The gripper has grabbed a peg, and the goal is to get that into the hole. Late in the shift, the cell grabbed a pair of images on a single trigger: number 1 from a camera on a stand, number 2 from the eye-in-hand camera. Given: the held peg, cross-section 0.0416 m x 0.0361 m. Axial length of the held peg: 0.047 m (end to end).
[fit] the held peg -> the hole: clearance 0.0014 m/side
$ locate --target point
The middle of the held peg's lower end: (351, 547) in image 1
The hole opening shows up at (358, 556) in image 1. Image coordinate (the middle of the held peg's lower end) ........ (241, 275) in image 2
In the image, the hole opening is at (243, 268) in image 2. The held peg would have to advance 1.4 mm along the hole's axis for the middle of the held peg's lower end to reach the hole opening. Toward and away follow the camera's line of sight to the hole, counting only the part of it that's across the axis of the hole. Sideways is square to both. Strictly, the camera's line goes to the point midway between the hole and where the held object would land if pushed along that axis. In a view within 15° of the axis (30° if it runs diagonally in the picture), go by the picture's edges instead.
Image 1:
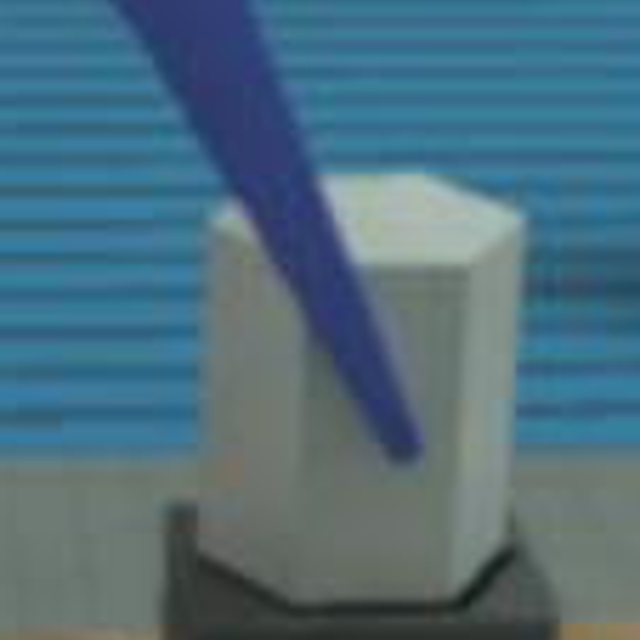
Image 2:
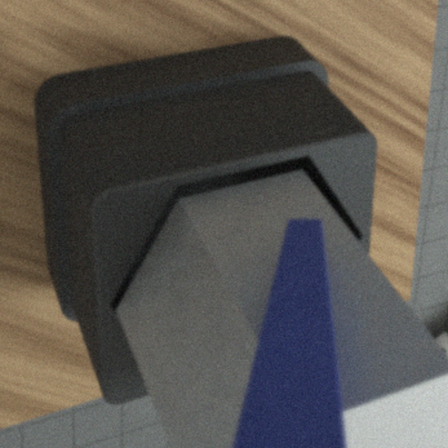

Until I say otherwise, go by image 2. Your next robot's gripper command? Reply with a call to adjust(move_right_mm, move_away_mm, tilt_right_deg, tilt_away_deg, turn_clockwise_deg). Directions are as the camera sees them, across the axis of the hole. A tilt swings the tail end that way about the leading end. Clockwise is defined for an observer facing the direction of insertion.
adjust(0.9, 0.4, 0, 0, 0)
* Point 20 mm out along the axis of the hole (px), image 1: (364, 419)
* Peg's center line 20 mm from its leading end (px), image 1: (357, 409)
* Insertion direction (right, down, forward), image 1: [-0.02, 0.90, 0.43]
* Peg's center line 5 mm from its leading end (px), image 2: (252, 294)
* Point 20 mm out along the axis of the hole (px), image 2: (292, 349)
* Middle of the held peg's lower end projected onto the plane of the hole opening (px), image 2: (238, 270)
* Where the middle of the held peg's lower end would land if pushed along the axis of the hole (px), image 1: (350, 556)
